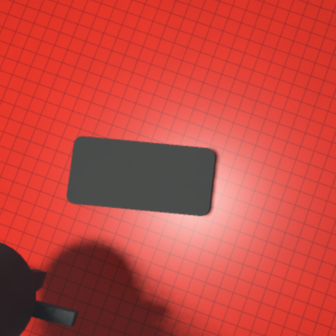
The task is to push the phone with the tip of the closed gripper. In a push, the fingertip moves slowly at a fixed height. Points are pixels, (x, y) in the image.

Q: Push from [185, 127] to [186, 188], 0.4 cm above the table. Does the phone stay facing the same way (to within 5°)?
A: No

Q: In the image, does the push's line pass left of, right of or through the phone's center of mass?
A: Right of it

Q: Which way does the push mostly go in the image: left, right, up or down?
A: down
